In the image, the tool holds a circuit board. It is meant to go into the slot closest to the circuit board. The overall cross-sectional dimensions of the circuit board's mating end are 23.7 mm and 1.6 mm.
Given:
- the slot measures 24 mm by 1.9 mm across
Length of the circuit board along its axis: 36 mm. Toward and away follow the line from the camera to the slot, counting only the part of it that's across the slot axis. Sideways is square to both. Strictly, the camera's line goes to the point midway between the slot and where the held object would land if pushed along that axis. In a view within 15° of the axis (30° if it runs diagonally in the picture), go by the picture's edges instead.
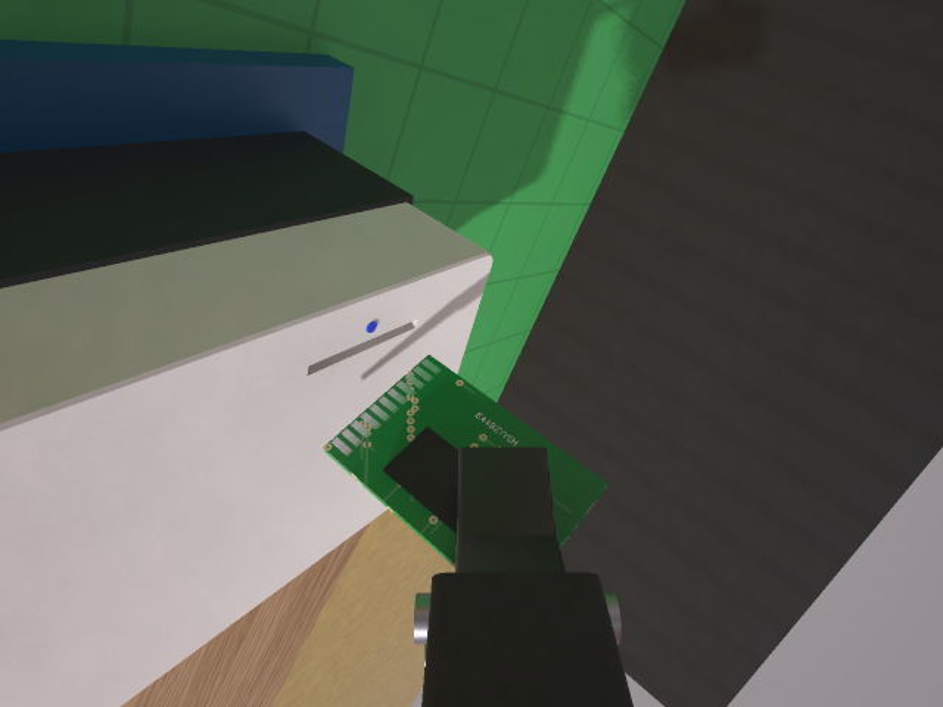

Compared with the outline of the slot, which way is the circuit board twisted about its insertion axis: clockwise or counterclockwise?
It's twisted counterclockwise.
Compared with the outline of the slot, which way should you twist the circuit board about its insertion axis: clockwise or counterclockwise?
Twist it clockwise.
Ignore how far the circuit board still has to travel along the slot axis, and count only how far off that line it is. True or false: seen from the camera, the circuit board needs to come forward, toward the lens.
True
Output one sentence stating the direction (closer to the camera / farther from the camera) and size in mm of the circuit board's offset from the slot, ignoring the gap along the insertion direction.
The circuit board is 3 mm farther from the camera.
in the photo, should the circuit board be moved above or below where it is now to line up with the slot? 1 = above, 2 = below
1
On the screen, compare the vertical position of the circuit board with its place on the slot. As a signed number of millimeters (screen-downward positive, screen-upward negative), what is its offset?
+6 mm
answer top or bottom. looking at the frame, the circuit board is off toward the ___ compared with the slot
bottom
